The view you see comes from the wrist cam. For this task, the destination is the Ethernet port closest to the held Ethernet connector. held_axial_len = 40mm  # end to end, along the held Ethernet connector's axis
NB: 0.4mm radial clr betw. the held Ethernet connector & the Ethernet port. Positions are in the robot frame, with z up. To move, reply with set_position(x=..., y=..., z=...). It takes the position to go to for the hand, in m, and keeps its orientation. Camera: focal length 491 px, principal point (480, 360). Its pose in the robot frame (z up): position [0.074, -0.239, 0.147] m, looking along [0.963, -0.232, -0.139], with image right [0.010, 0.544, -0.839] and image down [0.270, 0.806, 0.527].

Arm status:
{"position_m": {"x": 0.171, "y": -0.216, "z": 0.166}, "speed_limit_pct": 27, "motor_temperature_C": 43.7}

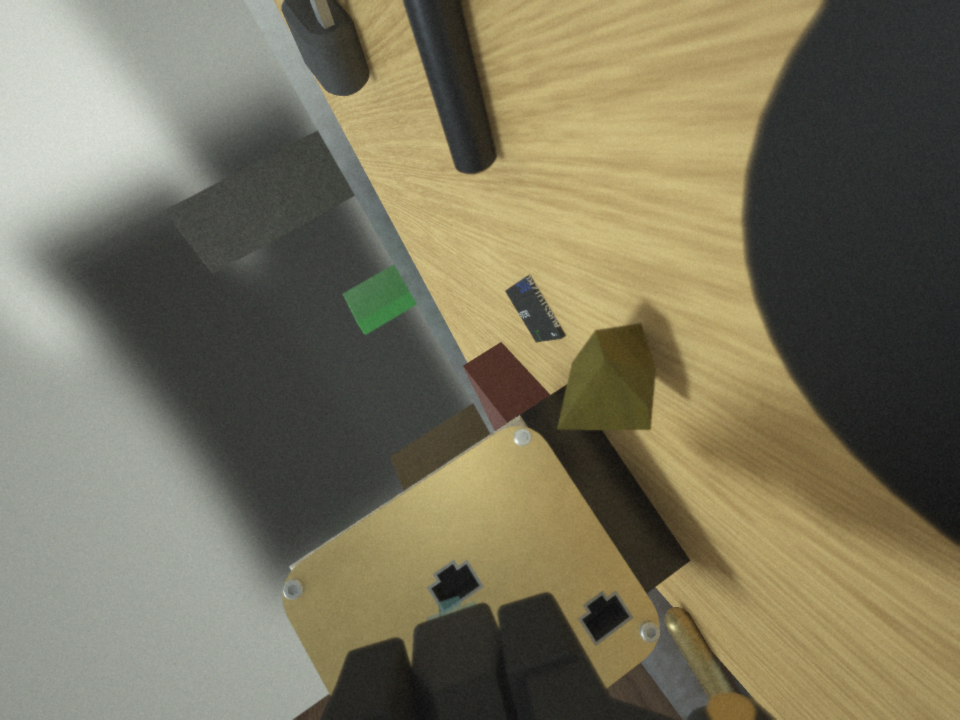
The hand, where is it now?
{"x": 0.171, "y": -0.216, "z": 0.166}
